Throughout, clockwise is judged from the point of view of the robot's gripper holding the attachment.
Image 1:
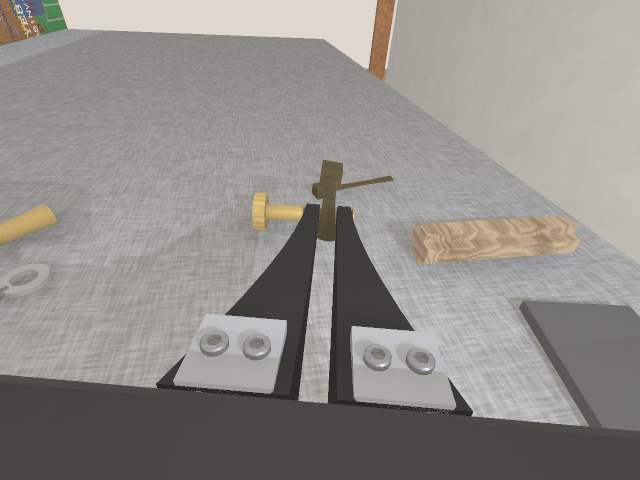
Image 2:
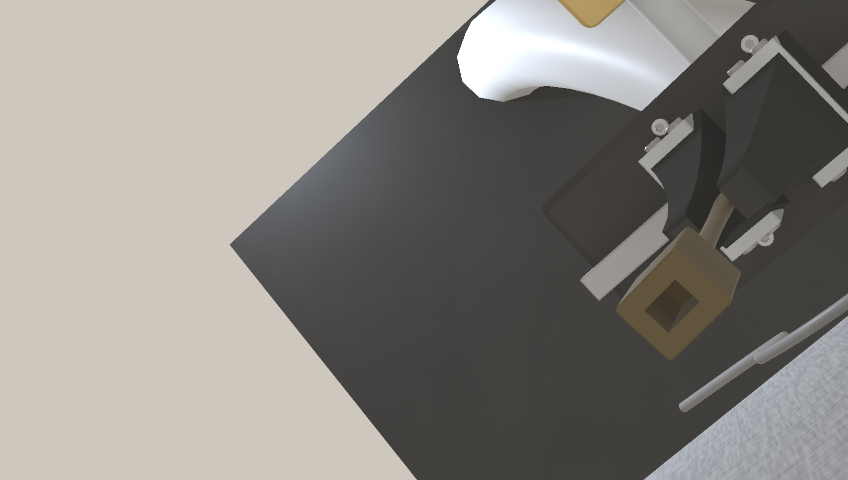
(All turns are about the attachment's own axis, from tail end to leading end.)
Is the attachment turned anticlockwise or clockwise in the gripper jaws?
Clockwise
